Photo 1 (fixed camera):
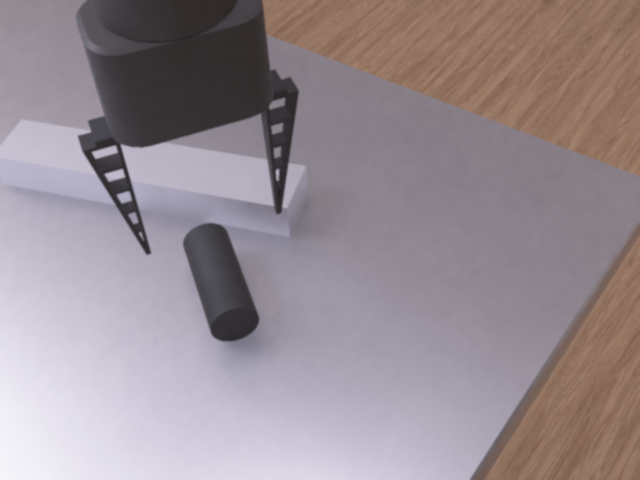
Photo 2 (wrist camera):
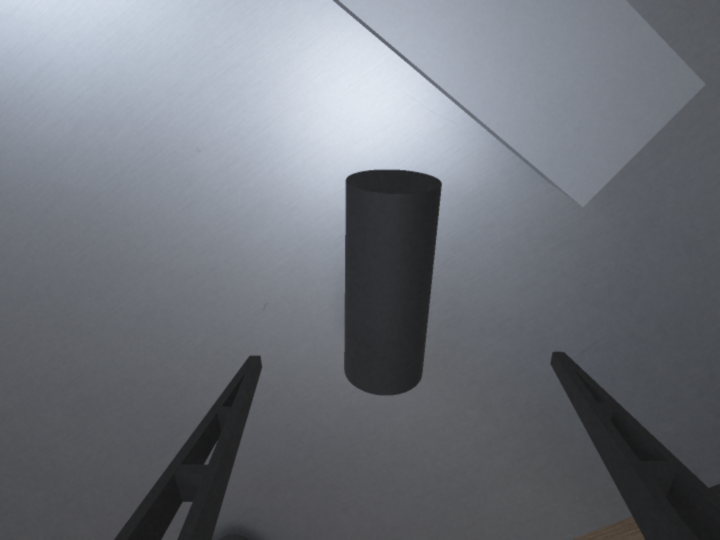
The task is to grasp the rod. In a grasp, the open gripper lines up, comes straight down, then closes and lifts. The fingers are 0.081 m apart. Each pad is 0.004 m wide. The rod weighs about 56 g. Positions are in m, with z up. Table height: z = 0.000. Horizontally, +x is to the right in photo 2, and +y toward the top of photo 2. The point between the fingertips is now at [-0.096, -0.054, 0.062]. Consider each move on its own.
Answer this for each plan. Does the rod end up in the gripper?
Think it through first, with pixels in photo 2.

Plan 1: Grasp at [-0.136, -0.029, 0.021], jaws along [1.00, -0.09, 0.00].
Open fingertips: [156, 215] and [396, 235]
Their height above the table: 0.021 m
Way in: a finger hits the rod at [398, 253].
Answer: No.

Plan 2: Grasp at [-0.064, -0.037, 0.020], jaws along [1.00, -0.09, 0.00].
Open fingertips: [373, 237] and [605, 257]
Their height above the table: 0.020 m
Way in: a finger hits the rod at [374, 242].
Answer: No.
